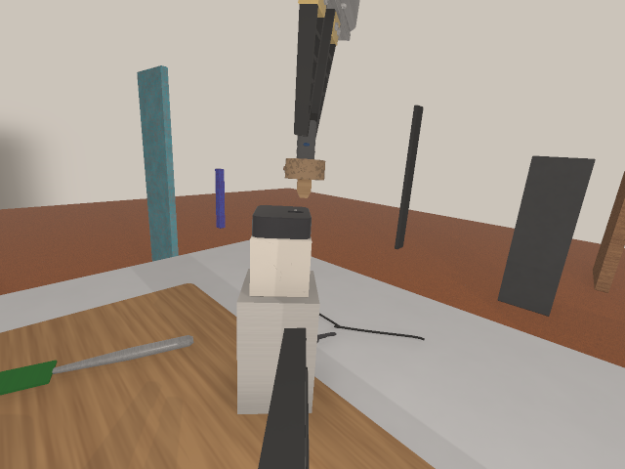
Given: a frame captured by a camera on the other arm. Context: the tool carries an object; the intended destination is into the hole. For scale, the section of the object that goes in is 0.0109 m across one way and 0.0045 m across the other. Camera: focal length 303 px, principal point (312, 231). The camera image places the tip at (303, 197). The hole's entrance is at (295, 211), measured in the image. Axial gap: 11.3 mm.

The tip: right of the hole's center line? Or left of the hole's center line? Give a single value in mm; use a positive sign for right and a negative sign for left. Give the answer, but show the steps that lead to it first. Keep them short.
Tip at (303, 197), hole at (295, 211)
Gap along the axis ≈ 11.3 mm
Pushed straight in, it lands at (302, 212)
Its miss has a component of 7.2 px right
Scale that way ≈ 1.27 px/mm
Offset = 7.2 / 1.27 = 5.7 mm
=> +5.7
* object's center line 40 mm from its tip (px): (306, 144)
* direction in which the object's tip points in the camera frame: [-0.05, 0.99, 0.16]
